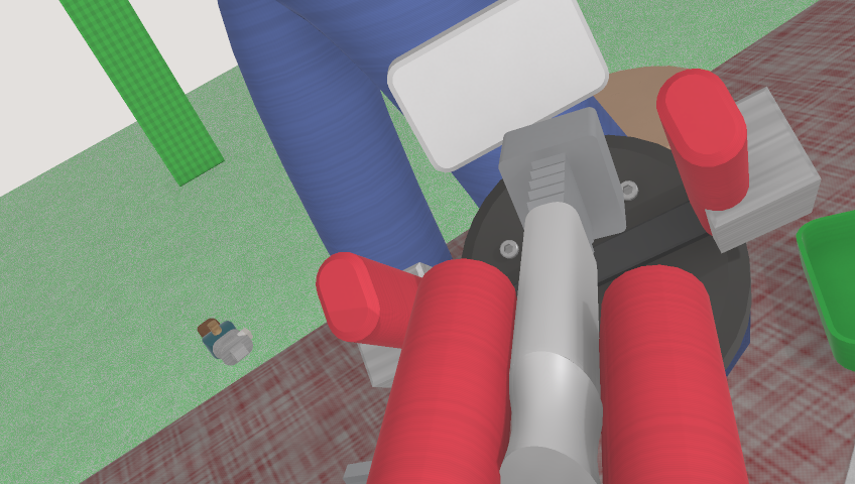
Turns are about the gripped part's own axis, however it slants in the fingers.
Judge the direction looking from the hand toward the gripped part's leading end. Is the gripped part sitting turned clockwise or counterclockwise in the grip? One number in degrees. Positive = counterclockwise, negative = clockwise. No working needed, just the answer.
19.2
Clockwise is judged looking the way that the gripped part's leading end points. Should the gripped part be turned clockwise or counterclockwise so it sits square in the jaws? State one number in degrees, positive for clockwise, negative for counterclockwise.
19.2
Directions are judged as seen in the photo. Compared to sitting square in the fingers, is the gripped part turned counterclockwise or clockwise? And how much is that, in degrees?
19.2 degrees counterclockwise
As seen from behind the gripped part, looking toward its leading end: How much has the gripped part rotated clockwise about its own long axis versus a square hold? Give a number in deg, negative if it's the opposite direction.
-19.2
